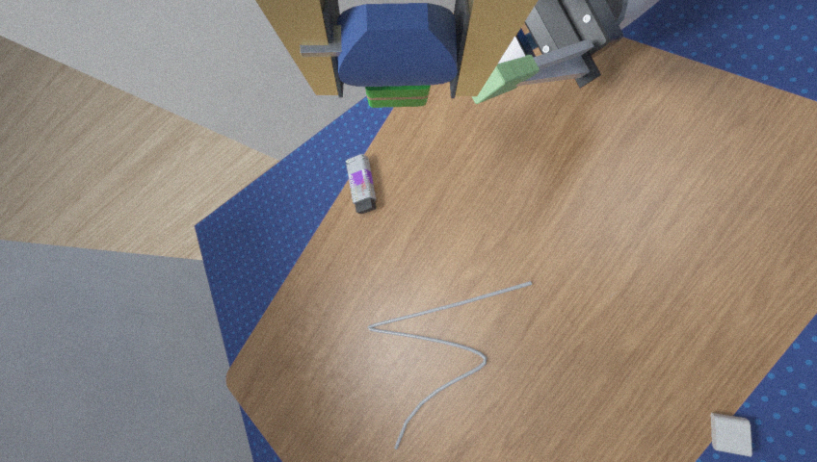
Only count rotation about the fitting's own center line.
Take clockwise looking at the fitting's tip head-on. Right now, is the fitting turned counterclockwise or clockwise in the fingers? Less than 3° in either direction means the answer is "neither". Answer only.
neither

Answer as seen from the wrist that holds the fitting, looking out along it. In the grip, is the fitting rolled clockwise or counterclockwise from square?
Counterclockwise

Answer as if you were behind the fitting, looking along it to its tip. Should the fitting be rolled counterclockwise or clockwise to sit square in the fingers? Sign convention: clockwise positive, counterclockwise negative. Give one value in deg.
+2
